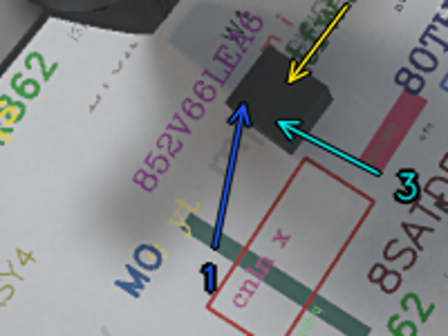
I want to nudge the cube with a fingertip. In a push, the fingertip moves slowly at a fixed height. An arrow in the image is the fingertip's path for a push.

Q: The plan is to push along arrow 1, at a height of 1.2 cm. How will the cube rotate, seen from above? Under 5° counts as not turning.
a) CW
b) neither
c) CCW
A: a
